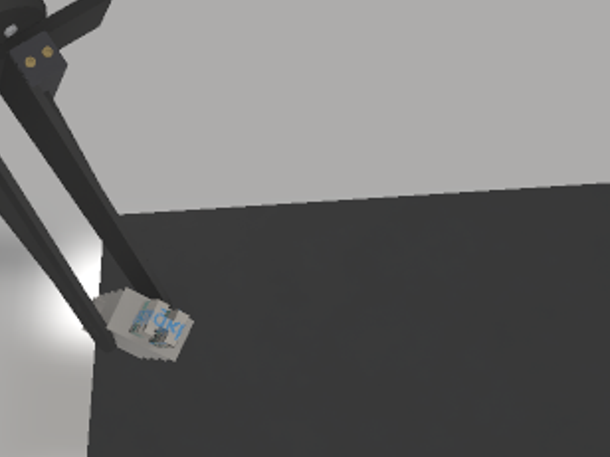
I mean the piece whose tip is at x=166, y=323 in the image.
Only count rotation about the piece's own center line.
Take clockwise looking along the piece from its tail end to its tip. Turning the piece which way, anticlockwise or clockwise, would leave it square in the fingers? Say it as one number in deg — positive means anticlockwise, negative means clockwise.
+32
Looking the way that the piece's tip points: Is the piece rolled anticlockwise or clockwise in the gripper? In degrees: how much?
32° clockwise
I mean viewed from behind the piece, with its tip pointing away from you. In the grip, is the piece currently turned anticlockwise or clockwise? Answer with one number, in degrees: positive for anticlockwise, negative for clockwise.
-32
